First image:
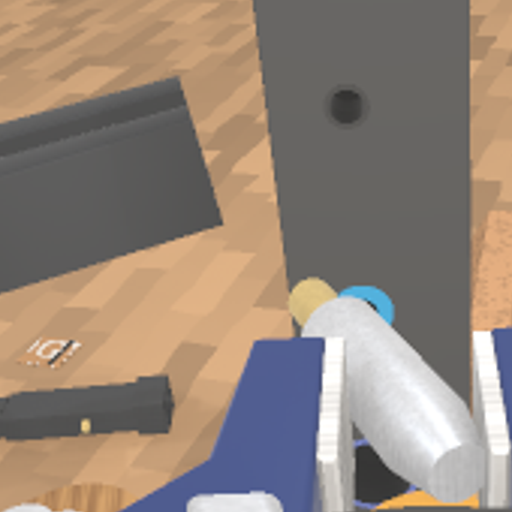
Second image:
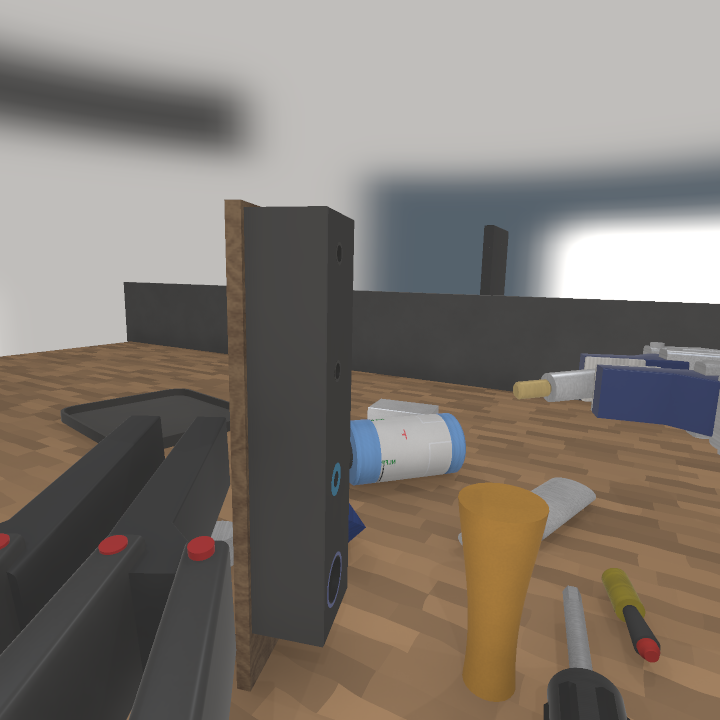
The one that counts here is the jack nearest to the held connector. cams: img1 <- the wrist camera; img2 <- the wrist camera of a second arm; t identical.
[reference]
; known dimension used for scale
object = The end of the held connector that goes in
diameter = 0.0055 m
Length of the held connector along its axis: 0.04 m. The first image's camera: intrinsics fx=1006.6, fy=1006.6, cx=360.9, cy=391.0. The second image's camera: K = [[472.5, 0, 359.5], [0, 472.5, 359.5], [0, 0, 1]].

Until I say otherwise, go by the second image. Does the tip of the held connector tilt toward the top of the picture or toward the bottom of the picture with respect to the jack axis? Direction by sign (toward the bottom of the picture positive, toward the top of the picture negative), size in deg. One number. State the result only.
8.9
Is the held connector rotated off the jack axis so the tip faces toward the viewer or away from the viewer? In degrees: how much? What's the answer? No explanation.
toward, 21.6°
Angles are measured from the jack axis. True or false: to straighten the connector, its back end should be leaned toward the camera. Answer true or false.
true
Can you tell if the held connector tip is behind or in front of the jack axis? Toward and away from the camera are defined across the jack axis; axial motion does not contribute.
in front
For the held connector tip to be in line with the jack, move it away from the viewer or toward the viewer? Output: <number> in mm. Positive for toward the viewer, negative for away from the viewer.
-3
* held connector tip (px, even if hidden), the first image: (308, 297)
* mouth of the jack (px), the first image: (346, 107)
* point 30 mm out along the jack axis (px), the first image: (341, 182)
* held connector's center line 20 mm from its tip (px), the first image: (372, 372)
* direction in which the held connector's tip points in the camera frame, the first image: [-0.37, -0.46, 0.81]
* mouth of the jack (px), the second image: (337, 371)
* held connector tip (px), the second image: (515, 390)
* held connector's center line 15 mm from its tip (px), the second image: (559, 386)
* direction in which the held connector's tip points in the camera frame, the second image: [-0.98, 0.08, -0.16]
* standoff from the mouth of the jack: 59 mm
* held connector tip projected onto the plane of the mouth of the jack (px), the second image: (334, 378)
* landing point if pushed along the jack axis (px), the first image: (327, 118)
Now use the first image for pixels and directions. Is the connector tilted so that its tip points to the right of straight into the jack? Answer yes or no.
no
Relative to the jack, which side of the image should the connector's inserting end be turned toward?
Right
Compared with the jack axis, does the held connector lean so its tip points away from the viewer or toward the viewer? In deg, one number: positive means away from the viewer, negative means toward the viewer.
8.6
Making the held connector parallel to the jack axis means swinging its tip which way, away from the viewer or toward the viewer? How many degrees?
toward, 8.6°
